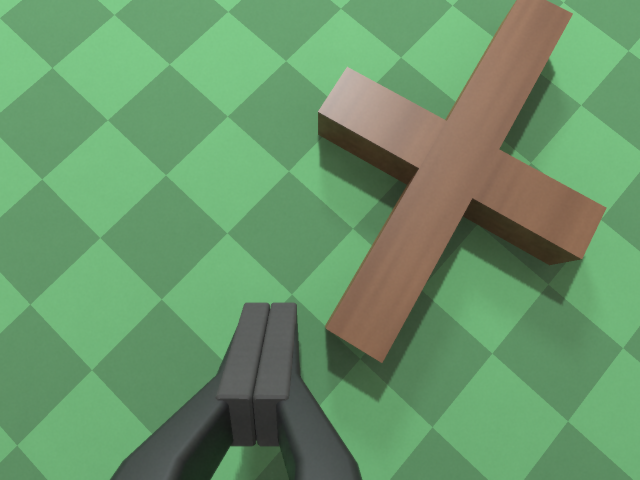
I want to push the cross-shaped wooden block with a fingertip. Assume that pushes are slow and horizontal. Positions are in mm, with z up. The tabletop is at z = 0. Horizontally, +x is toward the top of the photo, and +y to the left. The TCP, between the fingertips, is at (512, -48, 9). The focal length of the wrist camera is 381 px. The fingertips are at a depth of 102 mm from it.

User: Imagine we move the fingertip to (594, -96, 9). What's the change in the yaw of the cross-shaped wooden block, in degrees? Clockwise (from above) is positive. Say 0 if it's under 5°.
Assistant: 40

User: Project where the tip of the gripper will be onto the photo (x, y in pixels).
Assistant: (434, 51)

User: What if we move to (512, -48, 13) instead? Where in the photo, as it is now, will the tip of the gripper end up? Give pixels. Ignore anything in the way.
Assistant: (269, 324)

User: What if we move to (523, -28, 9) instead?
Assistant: (200, 282)

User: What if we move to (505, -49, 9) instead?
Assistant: (277, 351)
